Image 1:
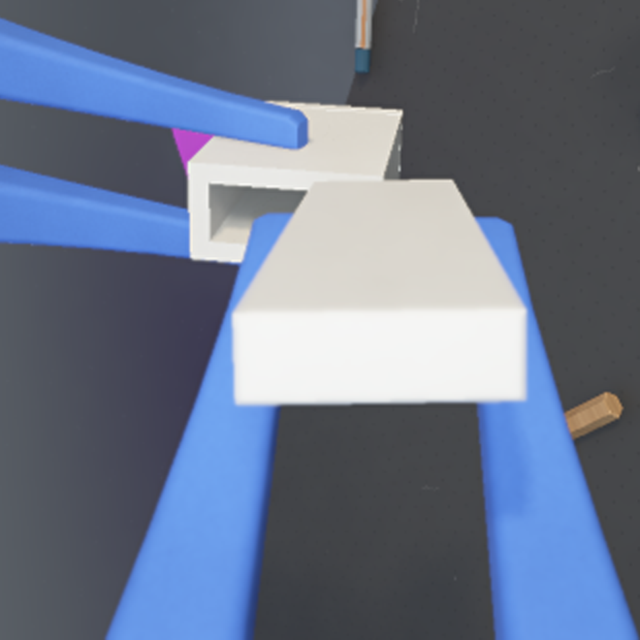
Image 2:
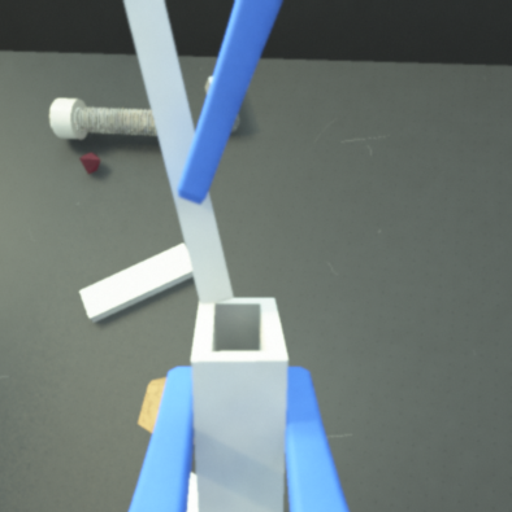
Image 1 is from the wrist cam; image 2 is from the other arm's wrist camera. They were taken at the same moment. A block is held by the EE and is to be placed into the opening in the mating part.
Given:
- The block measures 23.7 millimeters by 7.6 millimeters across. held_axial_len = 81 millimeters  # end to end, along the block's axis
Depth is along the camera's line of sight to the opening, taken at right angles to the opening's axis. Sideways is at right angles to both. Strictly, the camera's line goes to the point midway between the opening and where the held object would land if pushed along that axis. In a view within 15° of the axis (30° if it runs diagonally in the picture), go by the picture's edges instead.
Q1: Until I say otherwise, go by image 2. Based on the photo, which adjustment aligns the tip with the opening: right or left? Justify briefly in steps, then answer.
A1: Tip at (216, 290), opening at (238, 325)
Gap along the axis ≈ 1.9 mm
Pushed straight in, it lands at (216, 297)
Its miss has a component of 21.6 px left
Scale that way ≈ 4.25 px/mm
Offset = 21.6 / 4.25 = 5.1 mm
Answer: Right
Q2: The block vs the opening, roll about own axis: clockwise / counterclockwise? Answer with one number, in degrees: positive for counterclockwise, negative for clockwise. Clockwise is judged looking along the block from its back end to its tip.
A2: +4
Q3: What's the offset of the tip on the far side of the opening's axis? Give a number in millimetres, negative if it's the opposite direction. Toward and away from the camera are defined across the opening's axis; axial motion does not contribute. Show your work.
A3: Image 2: tip at (216, 290), opening at (238, 325)
Image 1: tip at (383, 201), opening at (284, 218)
Let g be the gap along the axis, d the offset away from image 2's camera, and s the offset to the right in image 2
s ≈ -5.1 mm
In image 2 it looks 8.6 mm out along the axis: 0.92 g + 0.39 d + 0.01 s = 8.6
In image 1 it looks 13.6 mm across the axis (right is positive): 0.89 d + 0.45 s = 13.6
Solving: g = 1.8 mm, d = 17.9 mm
Answer: +17.9
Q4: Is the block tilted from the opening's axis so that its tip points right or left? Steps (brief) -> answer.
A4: Tip at (216, 290)
50 mm back along its center line: (164, 80)
If it were straight, that would be at (211, 72)
The difference has a component of 48.0 px left
At about 4.55 px/mm, that's 48.0 / 4.55 = 10.5 mm
Its back end leans asin(10.5 / 50) = 12° that way, so its tip points right
Answer: Right
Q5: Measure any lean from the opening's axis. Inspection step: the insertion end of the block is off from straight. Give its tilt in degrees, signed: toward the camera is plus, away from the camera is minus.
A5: 5°
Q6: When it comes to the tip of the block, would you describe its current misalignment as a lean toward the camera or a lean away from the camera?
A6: Toward
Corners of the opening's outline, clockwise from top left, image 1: (208, 183), (361, 194), (359, 253), (209, 241)
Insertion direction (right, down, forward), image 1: [0.09, -0.30, 0.95]
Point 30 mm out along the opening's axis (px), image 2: (237, 188)
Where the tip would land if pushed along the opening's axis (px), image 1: (384, 198)
